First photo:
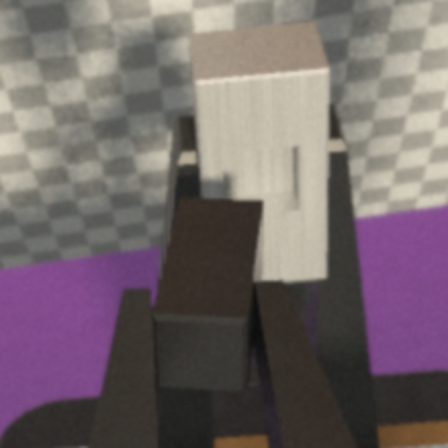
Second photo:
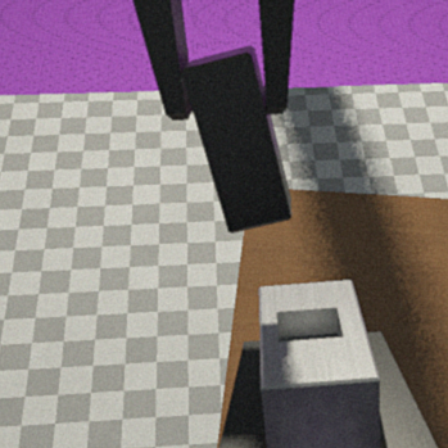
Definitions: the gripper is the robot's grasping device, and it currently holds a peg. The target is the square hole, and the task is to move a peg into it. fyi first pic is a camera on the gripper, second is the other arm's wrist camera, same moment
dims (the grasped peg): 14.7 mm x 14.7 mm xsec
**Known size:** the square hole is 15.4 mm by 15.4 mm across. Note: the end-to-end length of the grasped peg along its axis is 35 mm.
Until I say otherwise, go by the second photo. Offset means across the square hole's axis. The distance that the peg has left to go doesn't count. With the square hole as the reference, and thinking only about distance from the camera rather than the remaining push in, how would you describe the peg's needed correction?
Closer to the camera
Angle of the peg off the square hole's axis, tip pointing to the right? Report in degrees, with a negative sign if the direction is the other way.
10.0
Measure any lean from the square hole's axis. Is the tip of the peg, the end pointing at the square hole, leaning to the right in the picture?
Yes
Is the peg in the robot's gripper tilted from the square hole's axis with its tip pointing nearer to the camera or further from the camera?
Nearer
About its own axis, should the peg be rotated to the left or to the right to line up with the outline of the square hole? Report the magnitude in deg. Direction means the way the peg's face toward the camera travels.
Right, 2.1°
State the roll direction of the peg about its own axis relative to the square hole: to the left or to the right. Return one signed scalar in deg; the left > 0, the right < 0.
2.1
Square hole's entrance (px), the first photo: (261, 182)
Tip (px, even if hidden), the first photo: (222, 231)
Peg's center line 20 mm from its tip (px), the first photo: (210, 297)
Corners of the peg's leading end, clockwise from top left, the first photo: (185, 198), (259, 201), (259, 263), (187, 260)
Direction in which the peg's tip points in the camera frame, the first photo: [0.15, -0.61, 0.78]
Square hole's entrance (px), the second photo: (308, 324)
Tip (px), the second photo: (261, 217)
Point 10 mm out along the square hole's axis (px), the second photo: (306, 286)
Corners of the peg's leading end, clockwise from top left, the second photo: (236, 215), (289, 202), (289, 220), (232, 233)
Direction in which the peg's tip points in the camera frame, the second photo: [0.23, 0.84, 0.49]
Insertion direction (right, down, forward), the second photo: [0.05, 0.84, 0.53]
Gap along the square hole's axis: 25.2 mm
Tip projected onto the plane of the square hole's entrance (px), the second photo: (269, 313)
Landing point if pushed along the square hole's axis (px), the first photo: (212, 157)
